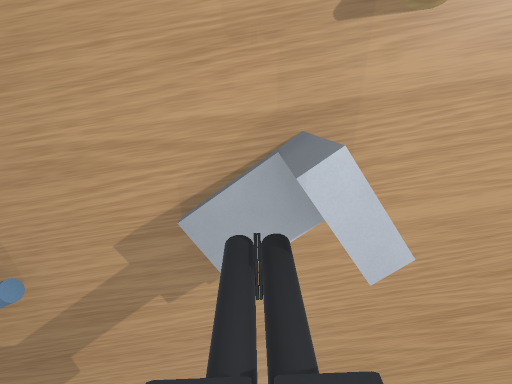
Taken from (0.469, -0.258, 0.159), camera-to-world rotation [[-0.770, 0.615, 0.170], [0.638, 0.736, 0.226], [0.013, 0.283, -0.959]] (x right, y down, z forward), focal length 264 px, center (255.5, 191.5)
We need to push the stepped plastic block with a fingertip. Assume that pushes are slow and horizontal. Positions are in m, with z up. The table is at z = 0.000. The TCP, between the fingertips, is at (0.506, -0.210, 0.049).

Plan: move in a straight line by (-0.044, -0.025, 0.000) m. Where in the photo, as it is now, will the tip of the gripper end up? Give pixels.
(300, 147)

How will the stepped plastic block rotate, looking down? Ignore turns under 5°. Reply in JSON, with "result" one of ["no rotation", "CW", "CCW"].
{"result": "CW"}
